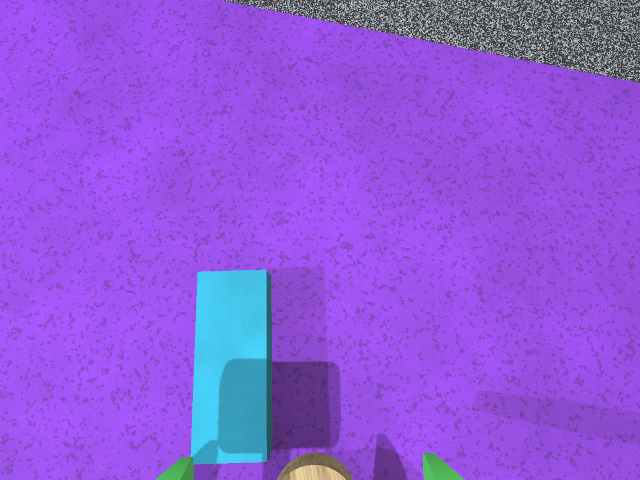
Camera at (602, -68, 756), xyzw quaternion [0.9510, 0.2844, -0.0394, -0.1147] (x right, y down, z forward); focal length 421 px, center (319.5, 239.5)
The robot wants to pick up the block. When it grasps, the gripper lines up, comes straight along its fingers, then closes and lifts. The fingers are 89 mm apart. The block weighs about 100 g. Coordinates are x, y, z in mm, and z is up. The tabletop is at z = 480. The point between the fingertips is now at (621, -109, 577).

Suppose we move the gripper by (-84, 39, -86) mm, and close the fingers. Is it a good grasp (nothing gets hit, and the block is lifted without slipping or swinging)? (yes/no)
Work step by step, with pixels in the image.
Open fingertips: (166, 290) and (306, 288)
Their height above the table: 11 mm
Way in: clear.
The fingers overlap it by 17 mm from their tips.
Width at the pads: 41 mm
Once gripped, the pads press on it head-on.
Weight: about 100 g
Center of mass: (234, 361)
The pads can hold that.
Answer: yes

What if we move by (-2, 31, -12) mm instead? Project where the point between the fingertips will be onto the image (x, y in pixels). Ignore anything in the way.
(346, 388)

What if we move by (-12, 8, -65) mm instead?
(302, 404)

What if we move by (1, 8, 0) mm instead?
(322, 446)
